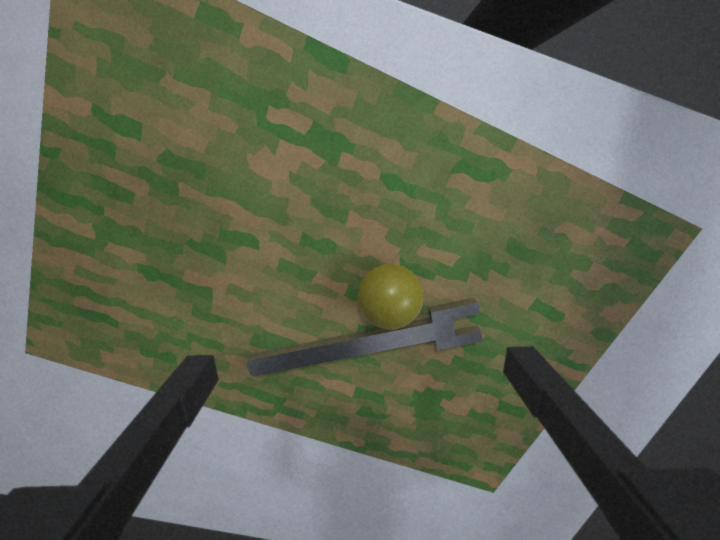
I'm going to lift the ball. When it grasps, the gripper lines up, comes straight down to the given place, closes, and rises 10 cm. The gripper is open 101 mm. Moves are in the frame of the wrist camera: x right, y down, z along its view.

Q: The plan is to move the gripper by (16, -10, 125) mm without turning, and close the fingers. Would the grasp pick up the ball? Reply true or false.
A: true

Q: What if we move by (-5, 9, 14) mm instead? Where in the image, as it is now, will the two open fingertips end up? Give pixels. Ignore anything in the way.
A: (220, 378) and (476, 371)

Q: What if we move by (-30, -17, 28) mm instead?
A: (177, 308) and (408, 302)
